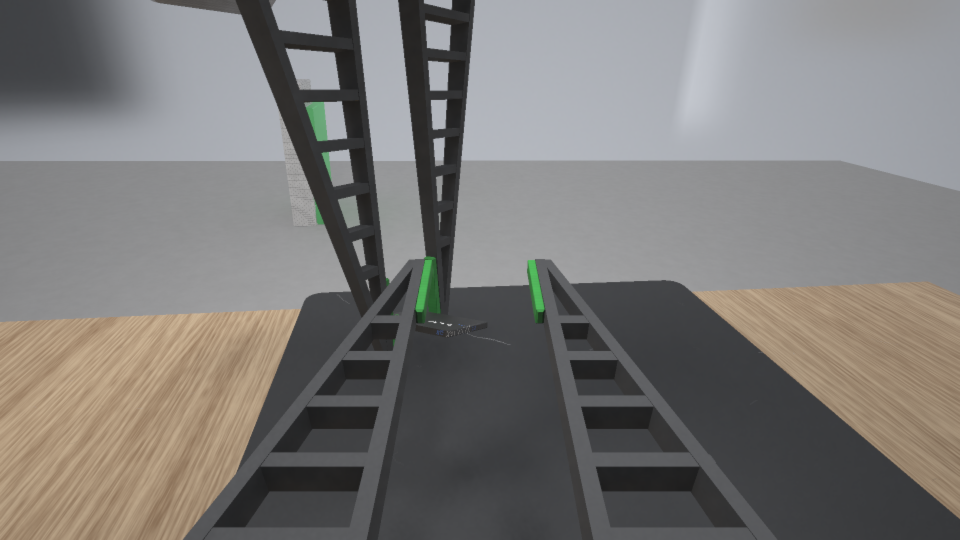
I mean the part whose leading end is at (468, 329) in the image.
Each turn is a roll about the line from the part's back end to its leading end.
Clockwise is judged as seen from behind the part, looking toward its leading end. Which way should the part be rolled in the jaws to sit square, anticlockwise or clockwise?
Clockwise
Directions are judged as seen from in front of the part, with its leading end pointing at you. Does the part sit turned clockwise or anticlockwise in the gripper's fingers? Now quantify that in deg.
15.4 degrees clockwise
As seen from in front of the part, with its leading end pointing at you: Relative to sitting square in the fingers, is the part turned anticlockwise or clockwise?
Clockwise
